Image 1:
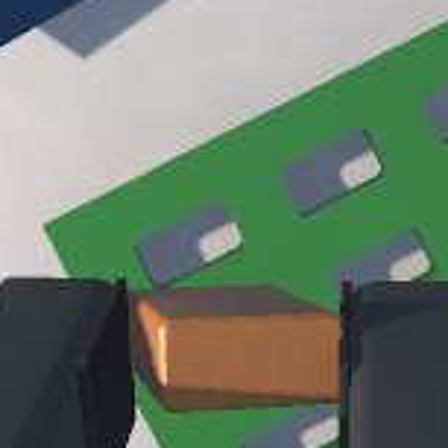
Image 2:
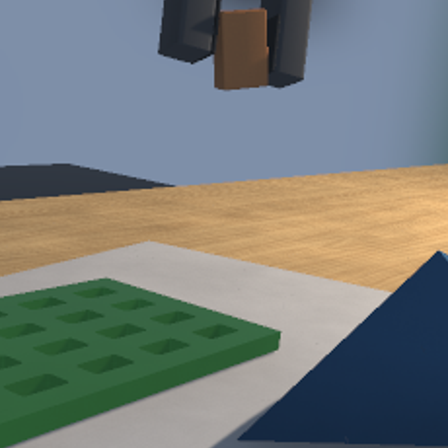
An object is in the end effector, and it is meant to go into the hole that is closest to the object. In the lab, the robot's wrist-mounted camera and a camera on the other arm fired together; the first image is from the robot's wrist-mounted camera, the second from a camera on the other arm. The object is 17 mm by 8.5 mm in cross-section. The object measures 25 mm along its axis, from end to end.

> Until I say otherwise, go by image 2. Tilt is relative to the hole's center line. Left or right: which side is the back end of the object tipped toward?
Left
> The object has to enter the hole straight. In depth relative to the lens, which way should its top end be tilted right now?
Away from the lens
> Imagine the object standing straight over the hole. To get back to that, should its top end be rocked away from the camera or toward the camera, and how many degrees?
Away from the camera, 6 degrees.
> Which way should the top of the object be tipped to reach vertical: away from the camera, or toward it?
away
